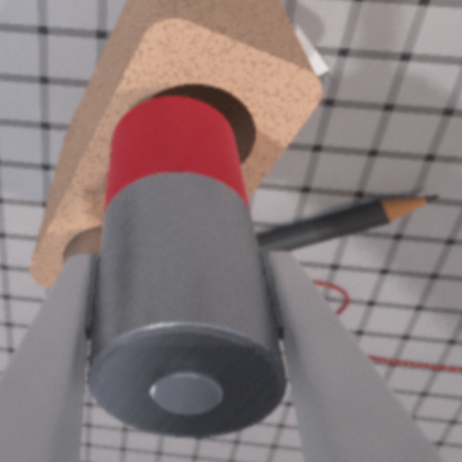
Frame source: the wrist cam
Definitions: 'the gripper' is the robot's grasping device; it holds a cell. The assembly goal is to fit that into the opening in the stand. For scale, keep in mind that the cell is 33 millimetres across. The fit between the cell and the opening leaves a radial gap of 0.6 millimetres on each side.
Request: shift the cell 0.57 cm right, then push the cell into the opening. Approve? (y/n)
Yes. It's already straight, so go ahead.
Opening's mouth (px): (192, 135)
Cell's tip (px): (172, 146)
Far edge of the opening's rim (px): (194, 183)
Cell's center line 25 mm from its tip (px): (176, 218)
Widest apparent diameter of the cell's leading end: 123 px
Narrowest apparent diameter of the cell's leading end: 96 px
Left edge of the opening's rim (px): (131, 137)
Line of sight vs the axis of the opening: 38°
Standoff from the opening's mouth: 0.48 cm
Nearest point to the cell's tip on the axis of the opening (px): (193, 147)
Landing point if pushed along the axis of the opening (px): (171, 135)
